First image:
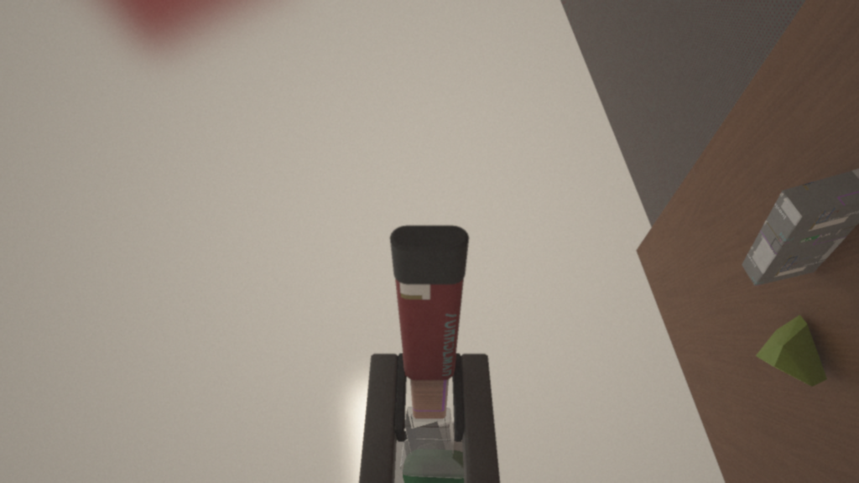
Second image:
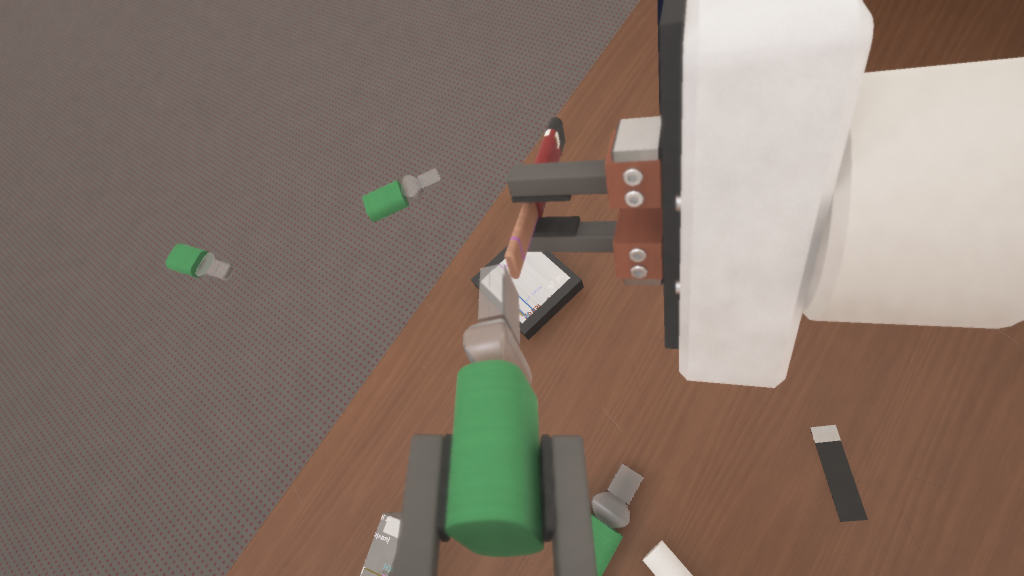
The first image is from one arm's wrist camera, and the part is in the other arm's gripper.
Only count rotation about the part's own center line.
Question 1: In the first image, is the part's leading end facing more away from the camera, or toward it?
Toward

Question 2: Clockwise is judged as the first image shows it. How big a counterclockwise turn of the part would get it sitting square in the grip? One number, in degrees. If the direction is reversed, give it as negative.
19
